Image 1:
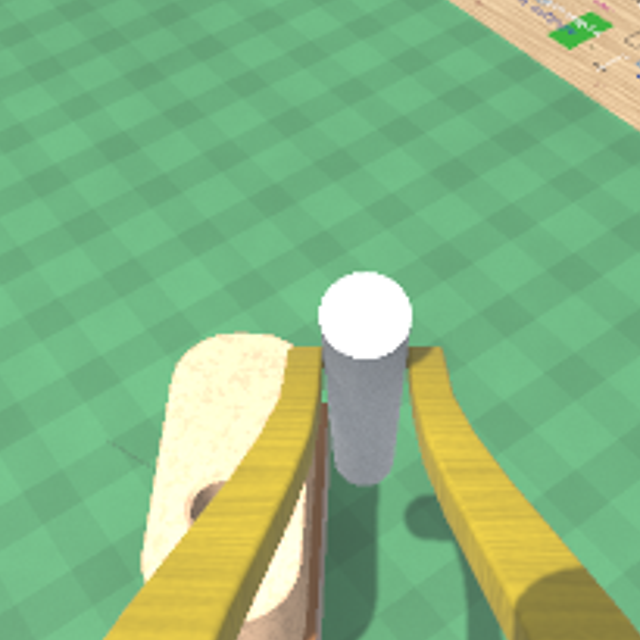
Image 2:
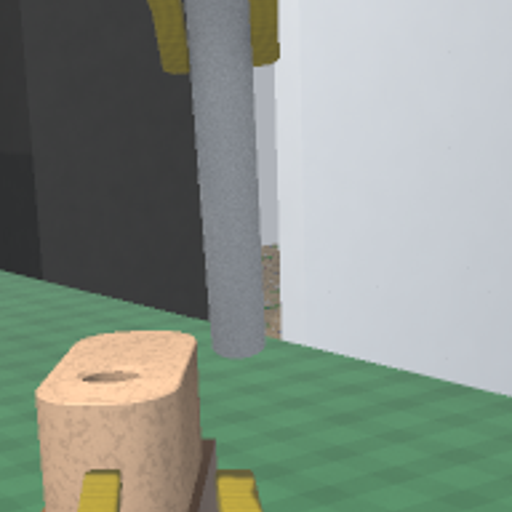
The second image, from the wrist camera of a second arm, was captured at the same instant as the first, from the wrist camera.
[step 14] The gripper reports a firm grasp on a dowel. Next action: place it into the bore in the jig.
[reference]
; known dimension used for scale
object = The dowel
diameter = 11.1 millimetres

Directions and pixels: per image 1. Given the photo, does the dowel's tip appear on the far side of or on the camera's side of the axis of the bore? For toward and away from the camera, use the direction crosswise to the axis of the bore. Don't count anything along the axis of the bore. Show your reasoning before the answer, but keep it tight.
Image 1: bottom at (363, 456), bore at (223, 507)
Image 2: bottom at (238, 344), bore at (111, 373)
Let g be the gap along the axis, d the offset away from image 1's camera, and s the offset to the right in image 1
s ≈ 26.5 mm
In image 1 it looks 4.2 mm out along the axis: 0.49 g + 0.86 d - 0.12 s = 4.2
In image 2 it looks 4.3 mm out along the axis: 0.97 g + 0.25 d - 0.01 s = 4.3
Solving: g = 2.9 mm, d = 6.9 mm
So: far side
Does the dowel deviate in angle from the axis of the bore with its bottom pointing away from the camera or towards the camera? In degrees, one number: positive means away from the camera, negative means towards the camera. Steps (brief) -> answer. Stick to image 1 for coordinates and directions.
Bottom at (363, 456)
50 mm back along its center line: (364, 376)
If it were straight, that would be at (367, 279)
The difference has a component of 85.3 px towards the camera
At about 5.43 px/mm, that's 85.3 / 5.43 = 15.7 mm
Its rear end leans asin(15.7 / 50) = 18° that way, so its bottom points away from the camera
So: 18
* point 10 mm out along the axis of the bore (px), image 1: (218, 479)
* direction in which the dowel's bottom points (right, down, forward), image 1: [0.08, 0.38, 0.92]
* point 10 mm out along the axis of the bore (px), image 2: (107, 325)
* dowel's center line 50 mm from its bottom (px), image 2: (224, 112)
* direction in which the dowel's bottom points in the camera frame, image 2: [0.13, 0.83, 0.55]
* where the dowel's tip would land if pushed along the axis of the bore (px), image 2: (239, 358)
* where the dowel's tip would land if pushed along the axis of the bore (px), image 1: (363, 464)
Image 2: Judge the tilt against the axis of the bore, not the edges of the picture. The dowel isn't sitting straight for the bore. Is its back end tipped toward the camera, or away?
Toward
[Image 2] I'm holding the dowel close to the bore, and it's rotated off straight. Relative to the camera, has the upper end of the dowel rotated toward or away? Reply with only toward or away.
toward
